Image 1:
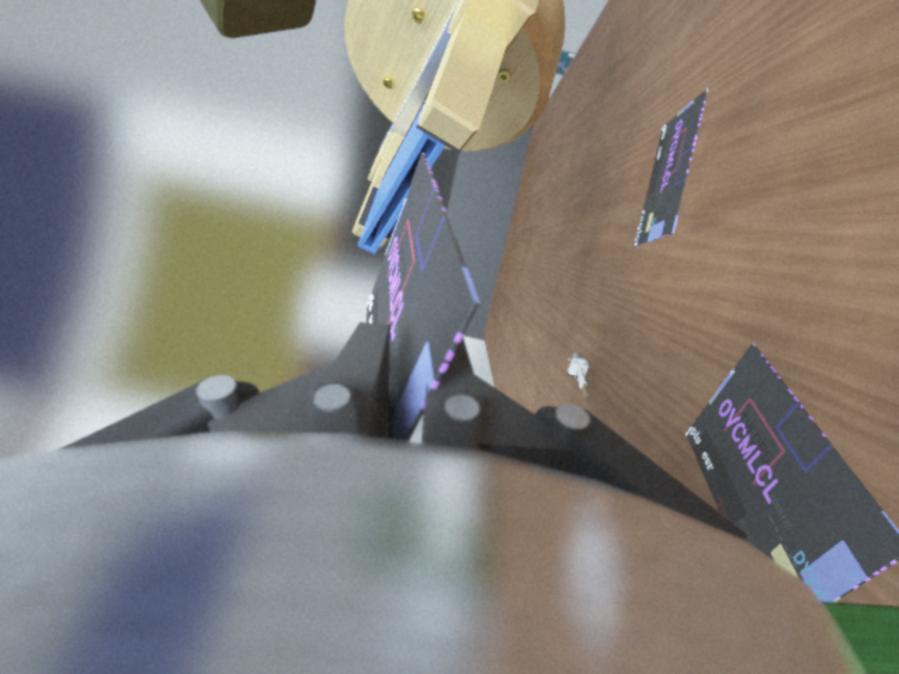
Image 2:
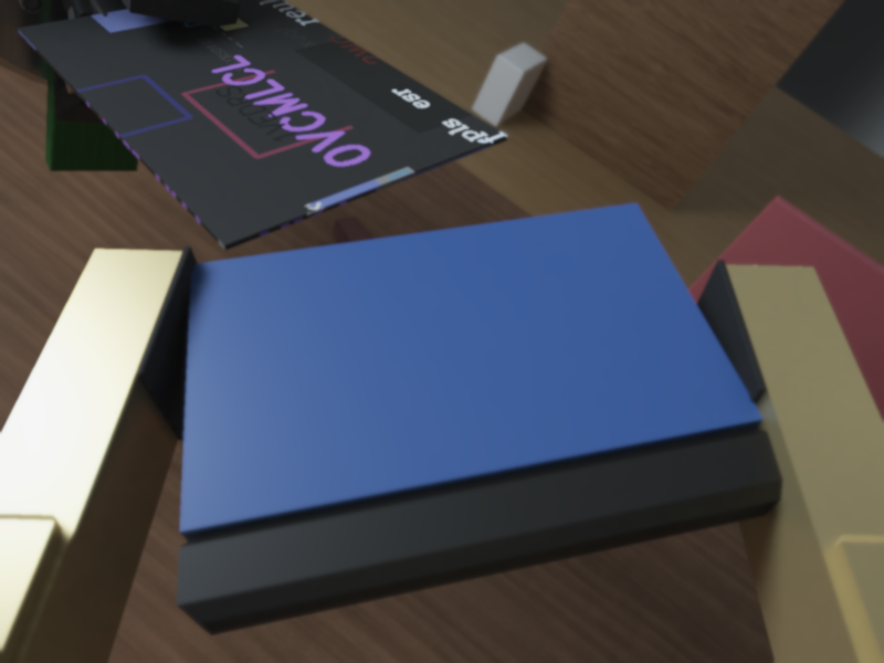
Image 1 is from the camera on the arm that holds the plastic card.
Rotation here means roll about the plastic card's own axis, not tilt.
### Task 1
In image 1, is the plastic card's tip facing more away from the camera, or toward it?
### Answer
Away
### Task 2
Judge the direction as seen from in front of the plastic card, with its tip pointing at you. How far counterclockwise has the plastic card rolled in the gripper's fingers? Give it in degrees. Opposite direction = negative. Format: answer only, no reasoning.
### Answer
+17
